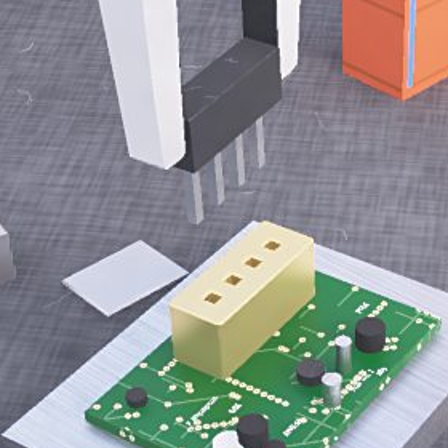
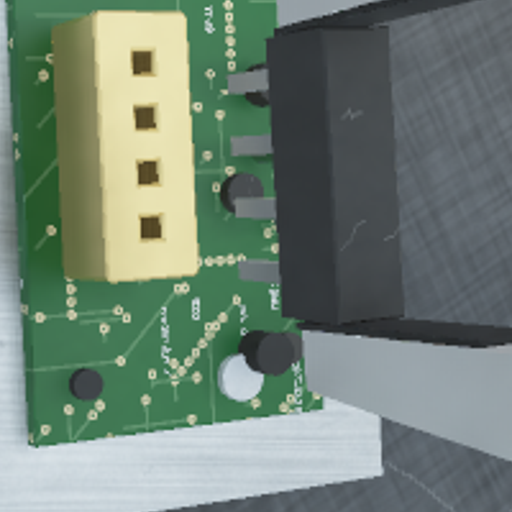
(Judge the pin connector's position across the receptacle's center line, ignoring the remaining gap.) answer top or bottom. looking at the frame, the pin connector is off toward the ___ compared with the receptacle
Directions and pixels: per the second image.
bottom
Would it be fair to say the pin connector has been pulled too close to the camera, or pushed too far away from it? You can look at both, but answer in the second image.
pushed
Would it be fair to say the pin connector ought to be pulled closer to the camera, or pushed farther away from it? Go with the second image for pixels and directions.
pulled
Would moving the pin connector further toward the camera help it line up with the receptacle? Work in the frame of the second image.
Yes
